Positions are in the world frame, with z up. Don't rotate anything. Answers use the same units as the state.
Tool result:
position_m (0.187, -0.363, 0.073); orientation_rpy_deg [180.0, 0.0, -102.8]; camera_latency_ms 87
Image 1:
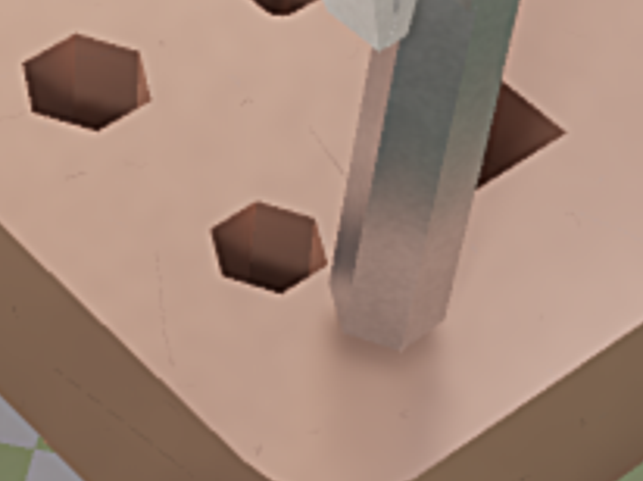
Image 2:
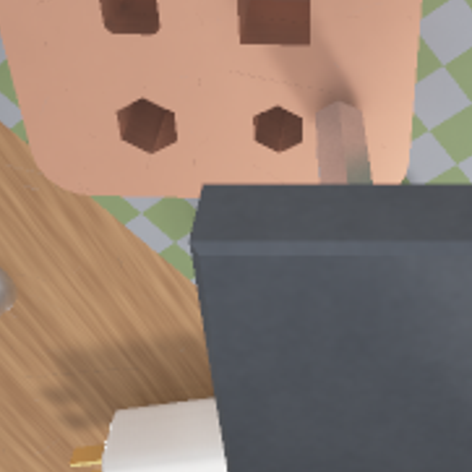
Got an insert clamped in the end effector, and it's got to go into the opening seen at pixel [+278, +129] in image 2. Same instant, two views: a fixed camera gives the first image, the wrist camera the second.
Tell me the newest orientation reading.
[180.0, 0.0, -102.8]
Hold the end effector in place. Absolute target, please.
(0.187, -0.363, 0.073)
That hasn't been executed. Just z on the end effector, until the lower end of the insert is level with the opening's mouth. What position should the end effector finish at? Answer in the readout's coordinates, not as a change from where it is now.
(0.187, -0.363, 0.071)
